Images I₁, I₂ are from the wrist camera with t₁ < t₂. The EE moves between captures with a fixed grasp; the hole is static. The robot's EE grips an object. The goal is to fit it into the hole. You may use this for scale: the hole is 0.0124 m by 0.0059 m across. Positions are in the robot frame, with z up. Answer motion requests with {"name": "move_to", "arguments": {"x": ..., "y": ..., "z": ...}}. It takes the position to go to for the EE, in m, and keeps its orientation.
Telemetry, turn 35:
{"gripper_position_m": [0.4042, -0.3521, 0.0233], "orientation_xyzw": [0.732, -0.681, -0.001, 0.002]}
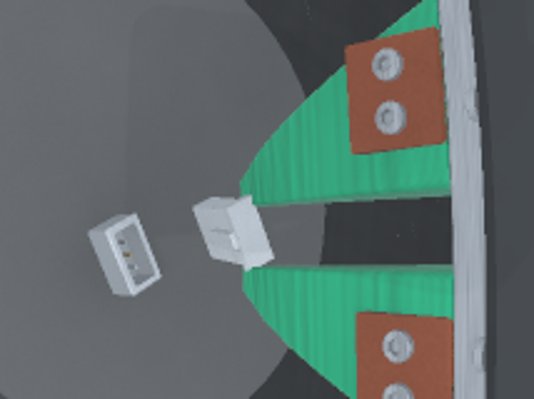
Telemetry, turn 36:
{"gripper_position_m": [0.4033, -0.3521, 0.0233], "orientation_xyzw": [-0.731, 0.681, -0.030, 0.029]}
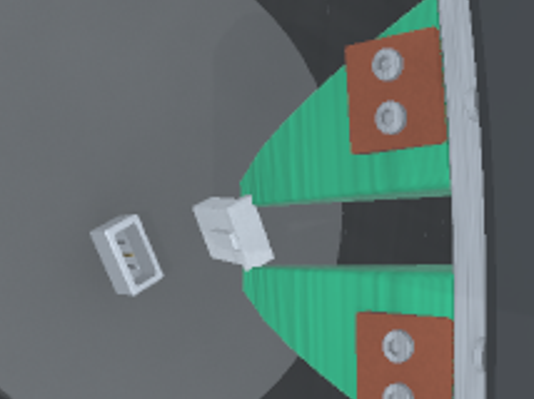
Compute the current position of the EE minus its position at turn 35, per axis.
[-0.0009, 0.0000, 0.0000]
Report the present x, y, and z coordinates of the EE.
[0.4033, -0.3521, 0.0233]
